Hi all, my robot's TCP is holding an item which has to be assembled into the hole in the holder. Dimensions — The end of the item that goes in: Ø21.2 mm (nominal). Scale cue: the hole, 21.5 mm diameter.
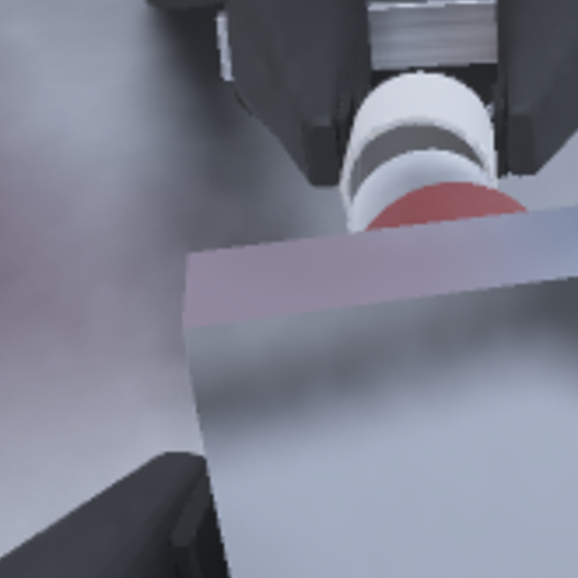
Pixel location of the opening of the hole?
[418, 189]

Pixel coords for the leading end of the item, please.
[425, 223]

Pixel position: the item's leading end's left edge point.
[351, 222]

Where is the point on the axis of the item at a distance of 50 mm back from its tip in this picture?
[502, 394]

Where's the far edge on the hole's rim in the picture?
[413, 252]

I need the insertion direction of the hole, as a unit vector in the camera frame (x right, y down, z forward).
[-0.10, -0.45, 0.89]

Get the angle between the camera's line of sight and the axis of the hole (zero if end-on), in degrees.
23°

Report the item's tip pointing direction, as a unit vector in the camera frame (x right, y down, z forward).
[-0.28, -0.37, 0.89]

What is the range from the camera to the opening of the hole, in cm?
18.9 cm

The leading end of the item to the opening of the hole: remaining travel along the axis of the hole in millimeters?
24.2 mm

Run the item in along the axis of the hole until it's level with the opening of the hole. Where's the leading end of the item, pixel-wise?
[430, 158]

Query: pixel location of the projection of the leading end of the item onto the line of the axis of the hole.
[412, 258]

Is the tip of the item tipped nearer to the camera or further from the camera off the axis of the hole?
further

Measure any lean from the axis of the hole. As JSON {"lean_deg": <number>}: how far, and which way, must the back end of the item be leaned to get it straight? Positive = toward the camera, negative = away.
{"lean_deg": -5}

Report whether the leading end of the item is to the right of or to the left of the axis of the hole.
right

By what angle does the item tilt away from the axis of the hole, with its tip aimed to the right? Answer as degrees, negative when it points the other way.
-10

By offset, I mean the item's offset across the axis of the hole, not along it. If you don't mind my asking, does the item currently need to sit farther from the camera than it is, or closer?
farther

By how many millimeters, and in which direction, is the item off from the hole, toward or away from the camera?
5.3 mm toward the camera
